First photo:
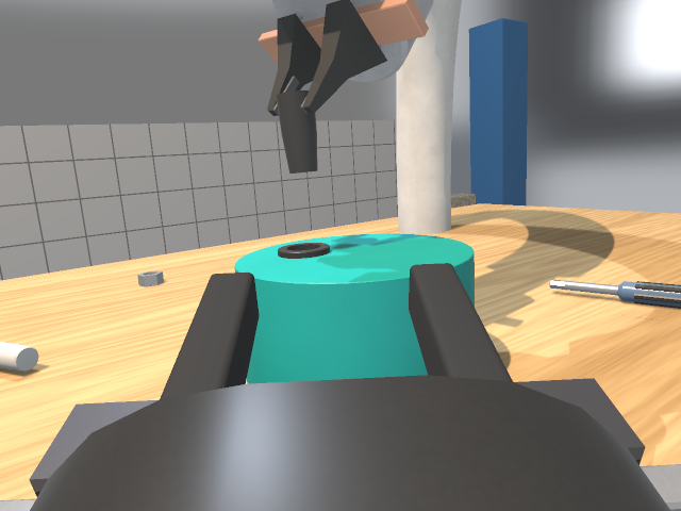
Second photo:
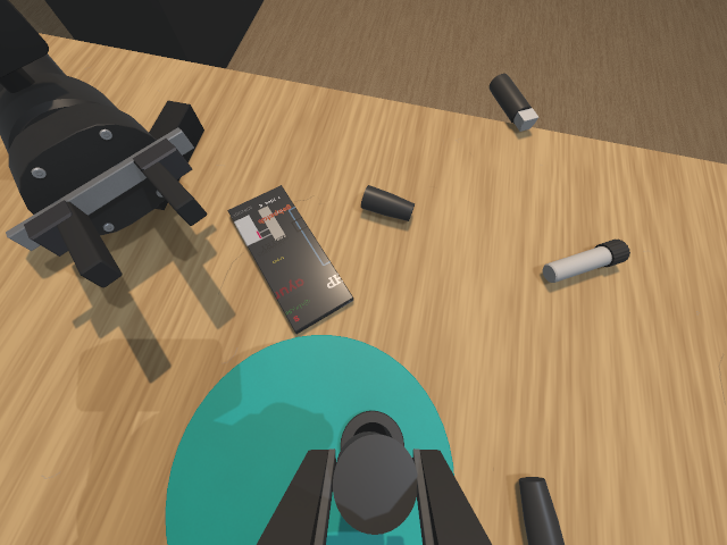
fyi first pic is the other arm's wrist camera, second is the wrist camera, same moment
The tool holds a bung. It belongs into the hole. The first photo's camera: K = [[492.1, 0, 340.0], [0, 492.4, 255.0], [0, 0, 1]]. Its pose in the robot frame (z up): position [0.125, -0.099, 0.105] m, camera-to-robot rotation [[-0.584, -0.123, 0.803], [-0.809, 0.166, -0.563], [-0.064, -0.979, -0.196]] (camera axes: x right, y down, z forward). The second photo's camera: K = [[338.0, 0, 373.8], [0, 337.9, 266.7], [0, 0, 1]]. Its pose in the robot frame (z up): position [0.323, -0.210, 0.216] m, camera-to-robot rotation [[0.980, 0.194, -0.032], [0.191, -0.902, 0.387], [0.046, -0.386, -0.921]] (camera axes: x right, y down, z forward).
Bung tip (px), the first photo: [303, 172]
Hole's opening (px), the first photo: [303, 247]
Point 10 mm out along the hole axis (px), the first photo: [302, 227]
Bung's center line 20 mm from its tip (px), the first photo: [298, 129]
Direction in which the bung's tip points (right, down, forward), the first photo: [0.10, 0.98, 0.16]
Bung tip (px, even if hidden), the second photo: [363, 458]
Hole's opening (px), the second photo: [372, 445]
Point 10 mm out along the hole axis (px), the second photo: [373, 448]
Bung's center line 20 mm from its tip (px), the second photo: [369, 469]
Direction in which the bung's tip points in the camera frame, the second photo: [-0.10, 0.38, 0.92]
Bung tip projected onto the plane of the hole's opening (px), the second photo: [362, 445]
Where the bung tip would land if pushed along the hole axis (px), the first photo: [309, 247]

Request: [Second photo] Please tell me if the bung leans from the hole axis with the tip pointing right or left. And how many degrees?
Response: 3 degrees left

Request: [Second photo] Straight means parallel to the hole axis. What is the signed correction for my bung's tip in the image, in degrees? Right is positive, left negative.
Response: 3°
